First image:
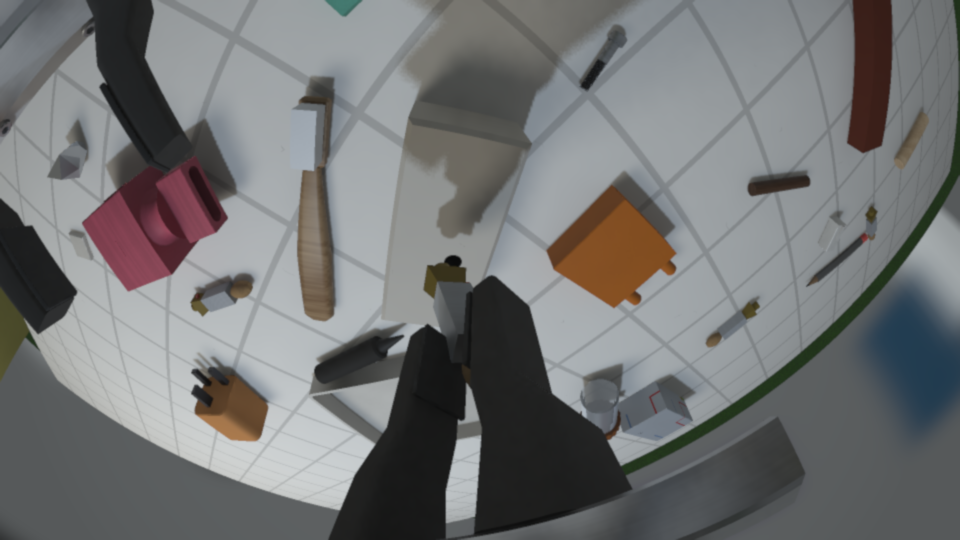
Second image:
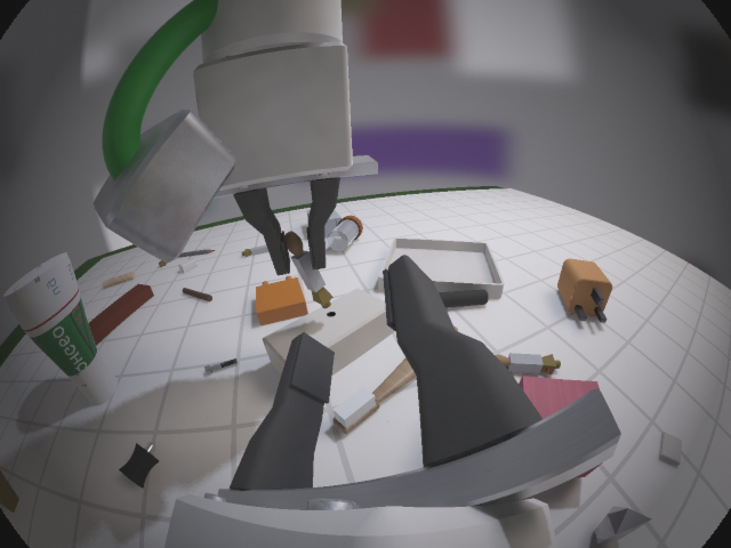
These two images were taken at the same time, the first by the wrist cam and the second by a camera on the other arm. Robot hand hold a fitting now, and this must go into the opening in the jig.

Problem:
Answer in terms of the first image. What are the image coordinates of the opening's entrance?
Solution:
(453, 262)
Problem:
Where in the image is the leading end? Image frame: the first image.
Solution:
(441, 270)
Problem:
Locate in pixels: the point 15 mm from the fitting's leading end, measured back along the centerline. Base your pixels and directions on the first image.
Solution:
(451, 295)
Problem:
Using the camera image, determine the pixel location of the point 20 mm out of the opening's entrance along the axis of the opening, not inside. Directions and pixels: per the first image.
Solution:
(454, 302)
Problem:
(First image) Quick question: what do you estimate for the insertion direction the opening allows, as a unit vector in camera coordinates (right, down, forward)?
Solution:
[-0.09, -0.64, 0.77]
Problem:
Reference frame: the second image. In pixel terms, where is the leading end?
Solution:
(326, 305)
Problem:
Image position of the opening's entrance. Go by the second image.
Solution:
(331, 314)
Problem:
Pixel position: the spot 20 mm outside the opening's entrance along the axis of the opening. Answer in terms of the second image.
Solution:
(327, 288)
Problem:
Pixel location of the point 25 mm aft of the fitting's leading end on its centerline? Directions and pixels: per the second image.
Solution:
(309, 273)
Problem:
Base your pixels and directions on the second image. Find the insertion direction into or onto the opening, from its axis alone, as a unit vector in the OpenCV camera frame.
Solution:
[0.06, 0.88, 0.47]
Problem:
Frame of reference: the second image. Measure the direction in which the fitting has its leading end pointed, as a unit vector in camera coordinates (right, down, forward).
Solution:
[0.33, 0.81, 0.49]
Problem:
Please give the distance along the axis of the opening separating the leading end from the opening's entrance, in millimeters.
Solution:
12.3
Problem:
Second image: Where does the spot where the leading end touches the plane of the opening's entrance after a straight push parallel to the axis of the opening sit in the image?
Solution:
(329, 321)
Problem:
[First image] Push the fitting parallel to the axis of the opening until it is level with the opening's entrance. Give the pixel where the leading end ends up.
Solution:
(441, 247)
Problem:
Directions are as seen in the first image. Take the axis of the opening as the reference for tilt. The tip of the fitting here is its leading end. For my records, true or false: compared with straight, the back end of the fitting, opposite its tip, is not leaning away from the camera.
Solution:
True
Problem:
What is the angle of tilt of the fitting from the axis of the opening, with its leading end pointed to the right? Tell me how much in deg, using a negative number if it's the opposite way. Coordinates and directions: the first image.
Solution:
-11
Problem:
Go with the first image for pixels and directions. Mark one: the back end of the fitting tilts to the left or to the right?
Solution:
right
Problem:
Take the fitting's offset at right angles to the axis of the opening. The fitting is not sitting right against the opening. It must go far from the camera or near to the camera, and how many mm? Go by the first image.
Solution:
Far from the camera, by 6.4 mm.
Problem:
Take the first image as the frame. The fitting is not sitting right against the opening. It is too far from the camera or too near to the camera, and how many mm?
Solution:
Too near to the camera, by 6.4 mm.
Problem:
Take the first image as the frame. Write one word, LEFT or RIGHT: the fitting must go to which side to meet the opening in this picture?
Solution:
RIGHT
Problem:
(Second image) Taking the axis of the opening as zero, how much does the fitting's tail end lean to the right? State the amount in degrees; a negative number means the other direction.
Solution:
-16
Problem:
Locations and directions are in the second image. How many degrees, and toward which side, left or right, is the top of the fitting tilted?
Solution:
16 degrees, left
